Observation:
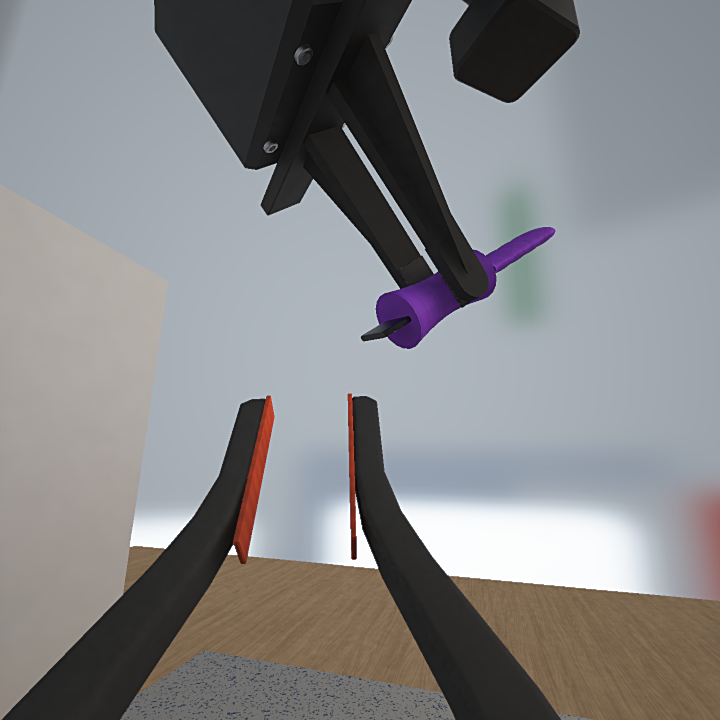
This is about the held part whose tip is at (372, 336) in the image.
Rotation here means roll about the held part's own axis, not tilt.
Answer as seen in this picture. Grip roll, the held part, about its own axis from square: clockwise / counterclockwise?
Clockwise
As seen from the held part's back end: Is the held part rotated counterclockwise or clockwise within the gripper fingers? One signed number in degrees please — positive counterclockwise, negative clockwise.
+11
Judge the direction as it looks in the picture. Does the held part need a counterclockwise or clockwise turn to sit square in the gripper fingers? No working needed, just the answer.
Counterclockwise
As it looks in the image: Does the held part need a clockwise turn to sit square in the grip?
No
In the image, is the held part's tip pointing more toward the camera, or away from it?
Toward
